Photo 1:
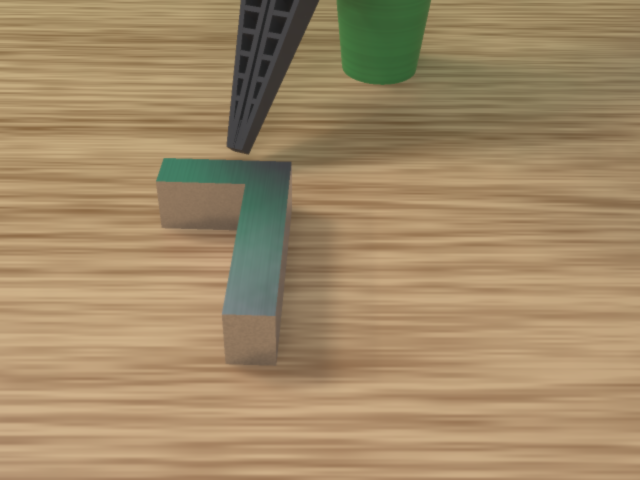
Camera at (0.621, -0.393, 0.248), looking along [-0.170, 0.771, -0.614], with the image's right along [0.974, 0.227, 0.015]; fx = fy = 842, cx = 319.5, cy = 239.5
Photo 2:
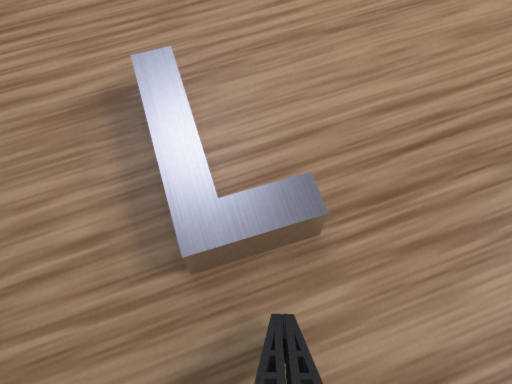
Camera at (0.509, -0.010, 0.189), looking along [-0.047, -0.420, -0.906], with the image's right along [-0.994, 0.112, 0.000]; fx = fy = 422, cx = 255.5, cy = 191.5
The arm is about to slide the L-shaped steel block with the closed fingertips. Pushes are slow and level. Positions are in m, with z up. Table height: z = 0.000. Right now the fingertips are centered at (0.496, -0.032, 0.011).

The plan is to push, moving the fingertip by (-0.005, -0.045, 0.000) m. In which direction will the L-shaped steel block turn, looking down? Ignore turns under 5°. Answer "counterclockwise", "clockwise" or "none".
counterclockwise
